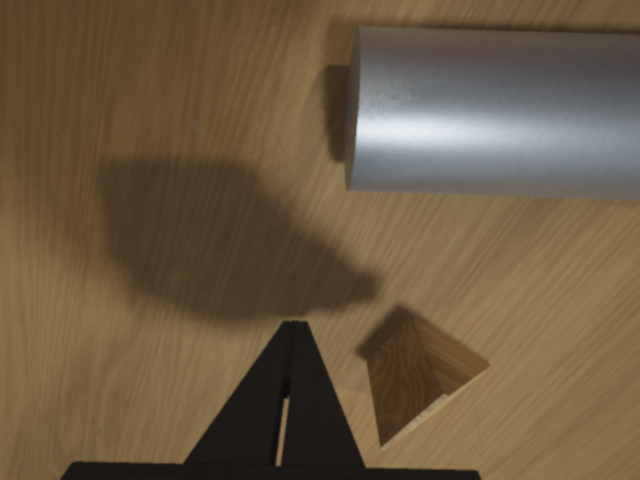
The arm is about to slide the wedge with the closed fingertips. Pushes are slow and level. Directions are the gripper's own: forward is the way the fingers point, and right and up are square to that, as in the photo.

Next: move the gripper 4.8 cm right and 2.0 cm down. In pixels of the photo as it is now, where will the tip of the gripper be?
[412, 369]

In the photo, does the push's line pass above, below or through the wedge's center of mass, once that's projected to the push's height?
Through it

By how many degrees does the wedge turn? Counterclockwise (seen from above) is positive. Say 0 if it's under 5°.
0
